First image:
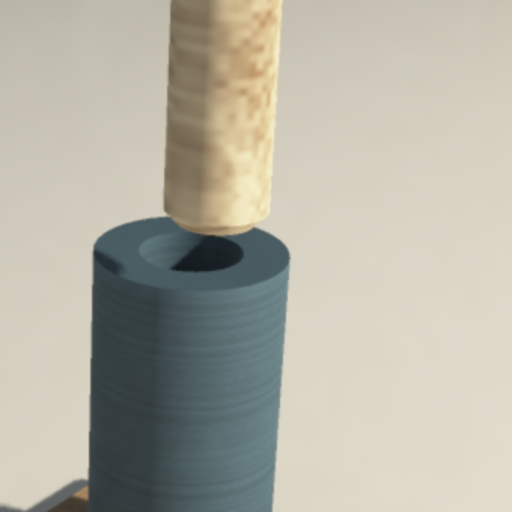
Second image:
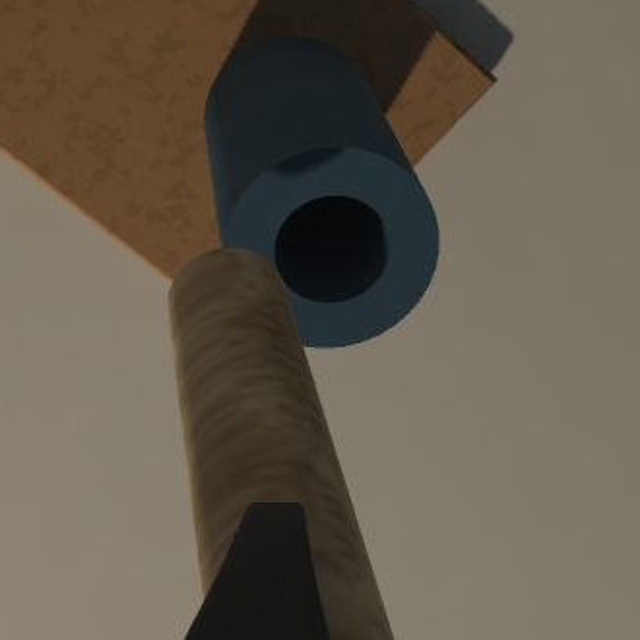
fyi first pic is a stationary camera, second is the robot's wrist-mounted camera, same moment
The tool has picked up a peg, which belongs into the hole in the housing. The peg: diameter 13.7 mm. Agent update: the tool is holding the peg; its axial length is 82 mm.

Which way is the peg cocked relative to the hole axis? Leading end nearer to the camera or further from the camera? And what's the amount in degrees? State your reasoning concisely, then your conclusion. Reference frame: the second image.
If it were straight, the peg would be seen about 26° from end-on
It's seen about 27° from end-on
Its back end leans 27 - 26 = 1° further from the camera, so its leading end points nearer to the camera
=> 1° nearer
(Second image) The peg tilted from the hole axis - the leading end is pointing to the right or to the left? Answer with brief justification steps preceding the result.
Leading end at [225, 295]
30 mm back along its center line: [255, 433]
If it were straight, that would be at [244, 432]
The difference has a component of 10.7 px to the right
At about 10.52 px/mm, that's 10.7 / 10.52 = 1.0 mm
Its back end leans asin(1.0 / 30) = 2° that way, so its leading end points to the left
=> left
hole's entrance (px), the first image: [191, 251]
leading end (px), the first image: [215, 222]
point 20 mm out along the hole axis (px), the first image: [197, 112]
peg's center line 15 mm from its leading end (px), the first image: [220, 109]
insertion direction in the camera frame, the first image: [-0.01, 0.90, 0.43]
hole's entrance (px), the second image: [332, 250]
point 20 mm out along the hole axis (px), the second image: [356, 323]
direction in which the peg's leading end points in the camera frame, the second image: [-0.18, -0.31, 0.94]
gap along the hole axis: 9.8 mm
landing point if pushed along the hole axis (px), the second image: [221, 260]
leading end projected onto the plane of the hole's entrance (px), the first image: [211, 291]
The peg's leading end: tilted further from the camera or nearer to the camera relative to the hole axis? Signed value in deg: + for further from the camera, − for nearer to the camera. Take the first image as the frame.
-2
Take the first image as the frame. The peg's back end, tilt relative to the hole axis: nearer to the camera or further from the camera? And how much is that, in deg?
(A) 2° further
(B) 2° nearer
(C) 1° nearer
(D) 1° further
A
